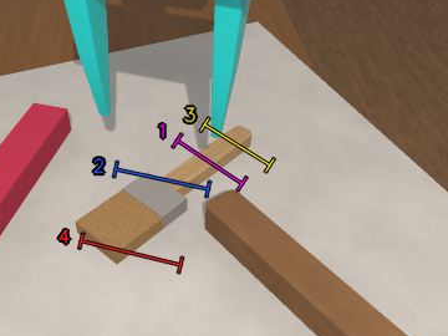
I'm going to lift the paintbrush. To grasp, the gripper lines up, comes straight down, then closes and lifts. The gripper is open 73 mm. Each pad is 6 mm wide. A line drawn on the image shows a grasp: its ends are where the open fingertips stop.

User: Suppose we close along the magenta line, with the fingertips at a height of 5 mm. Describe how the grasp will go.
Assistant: It's held firmly, and lifts cleanly.
